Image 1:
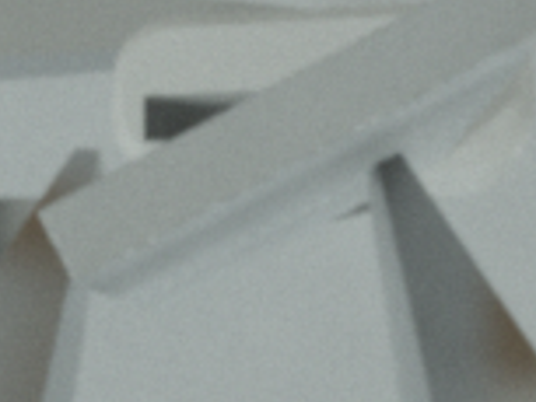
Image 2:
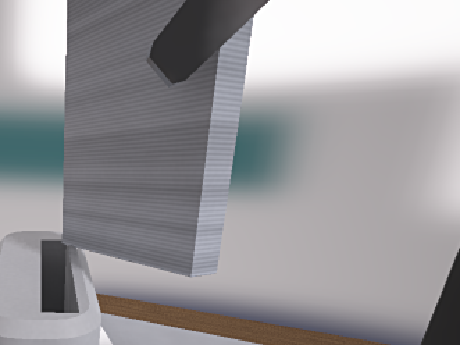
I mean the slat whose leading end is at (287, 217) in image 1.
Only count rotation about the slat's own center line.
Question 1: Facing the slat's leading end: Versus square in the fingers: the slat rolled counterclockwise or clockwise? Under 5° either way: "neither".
clockwise

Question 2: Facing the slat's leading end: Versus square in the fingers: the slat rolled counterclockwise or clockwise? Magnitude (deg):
clockwise, 28°

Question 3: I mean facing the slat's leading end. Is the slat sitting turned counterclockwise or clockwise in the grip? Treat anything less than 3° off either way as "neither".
clockwise

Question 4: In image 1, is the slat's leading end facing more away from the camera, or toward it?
away
